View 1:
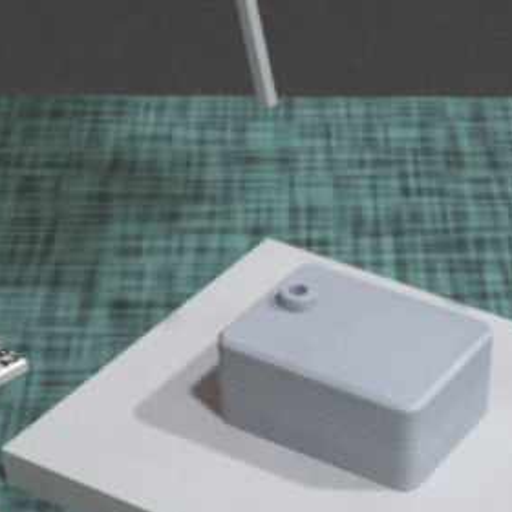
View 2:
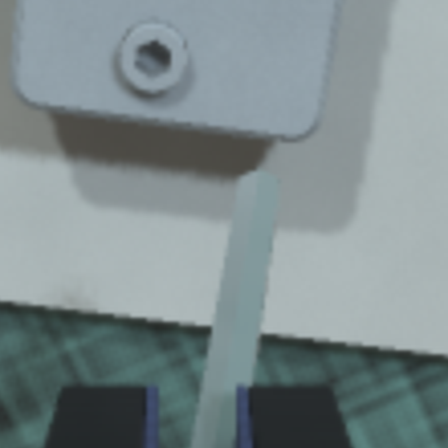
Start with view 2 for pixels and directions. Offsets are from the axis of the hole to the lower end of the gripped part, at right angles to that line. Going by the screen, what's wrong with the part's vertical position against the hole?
It's low

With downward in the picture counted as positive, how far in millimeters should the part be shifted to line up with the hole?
-1 mm

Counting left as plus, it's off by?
-12 mm

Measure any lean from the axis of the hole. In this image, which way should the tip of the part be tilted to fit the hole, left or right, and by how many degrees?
Left, 7 degrees

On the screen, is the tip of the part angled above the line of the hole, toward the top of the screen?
Yes
